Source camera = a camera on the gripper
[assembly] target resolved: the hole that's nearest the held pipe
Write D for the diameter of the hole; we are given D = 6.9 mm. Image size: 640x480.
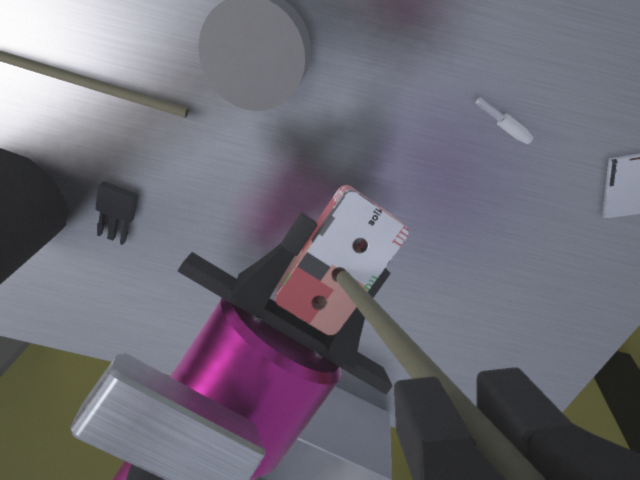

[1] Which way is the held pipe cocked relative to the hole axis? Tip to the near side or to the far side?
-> far side

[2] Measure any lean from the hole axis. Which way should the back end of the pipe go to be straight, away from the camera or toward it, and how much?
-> Away from the camera, 4 degrees.

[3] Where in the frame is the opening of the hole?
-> (339, 274)

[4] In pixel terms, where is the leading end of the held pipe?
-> (343, 278)

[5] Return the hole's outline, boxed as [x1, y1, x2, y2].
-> [331, 267, 347, 282]

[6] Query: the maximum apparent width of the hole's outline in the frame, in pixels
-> 16 px

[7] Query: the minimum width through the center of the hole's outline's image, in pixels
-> 15 px

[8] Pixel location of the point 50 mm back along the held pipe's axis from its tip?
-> (375, 314)

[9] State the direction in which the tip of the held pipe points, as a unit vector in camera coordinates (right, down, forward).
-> [-0.14, -0.15, 0.98]

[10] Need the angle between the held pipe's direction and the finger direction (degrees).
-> 7°

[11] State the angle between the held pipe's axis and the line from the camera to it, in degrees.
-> 18°

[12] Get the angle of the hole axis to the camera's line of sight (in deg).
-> 20°

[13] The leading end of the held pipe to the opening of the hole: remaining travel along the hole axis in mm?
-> 5.1 mm

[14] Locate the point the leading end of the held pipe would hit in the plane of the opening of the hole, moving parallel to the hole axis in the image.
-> (342, 274)

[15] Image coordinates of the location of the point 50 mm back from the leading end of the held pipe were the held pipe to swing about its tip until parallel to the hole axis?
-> (362, 329)
